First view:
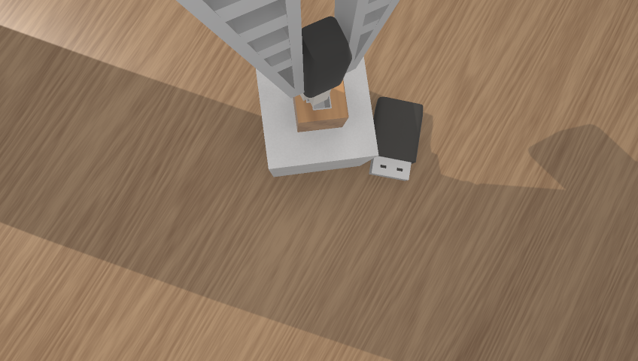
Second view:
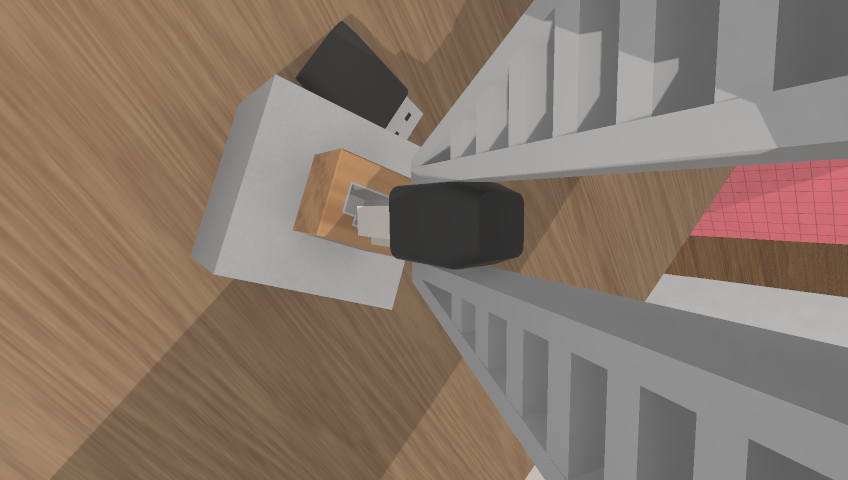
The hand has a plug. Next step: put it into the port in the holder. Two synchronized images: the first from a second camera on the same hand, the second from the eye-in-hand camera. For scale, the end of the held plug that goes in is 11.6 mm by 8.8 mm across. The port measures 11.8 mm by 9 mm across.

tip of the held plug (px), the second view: (379, 219)
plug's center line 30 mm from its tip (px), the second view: (466, 224)
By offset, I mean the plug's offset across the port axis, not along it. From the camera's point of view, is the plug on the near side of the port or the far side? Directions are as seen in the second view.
The near side.
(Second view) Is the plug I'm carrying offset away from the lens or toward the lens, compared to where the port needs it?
It's offset toward the lens.
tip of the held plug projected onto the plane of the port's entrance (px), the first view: (311, 95)
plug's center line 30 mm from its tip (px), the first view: (321, 53)
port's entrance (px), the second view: (369, 205)
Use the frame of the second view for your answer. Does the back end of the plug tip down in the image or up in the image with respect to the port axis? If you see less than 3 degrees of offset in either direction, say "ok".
ok
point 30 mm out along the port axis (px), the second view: (446, 206)
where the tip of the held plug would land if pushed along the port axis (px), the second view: (366, 218)
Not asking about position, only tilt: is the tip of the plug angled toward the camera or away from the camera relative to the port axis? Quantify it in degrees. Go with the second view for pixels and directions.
toward, 1 degree
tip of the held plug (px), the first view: (313, 89)
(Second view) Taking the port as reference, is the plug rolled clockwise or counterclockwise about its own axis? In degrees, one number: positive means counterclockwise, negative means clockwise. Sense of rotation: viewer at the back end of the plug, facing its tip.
+19
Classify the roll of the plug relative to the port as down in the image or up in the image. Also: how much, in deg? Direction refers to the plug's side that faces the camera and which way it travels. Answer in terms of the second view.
down, 19 degrees
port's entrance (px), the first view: (320, 94)
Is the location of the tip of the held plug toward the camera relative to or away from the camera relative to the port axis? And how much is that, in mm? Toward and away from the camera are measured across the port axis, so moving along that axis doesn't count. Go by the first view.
toward, 1 mm
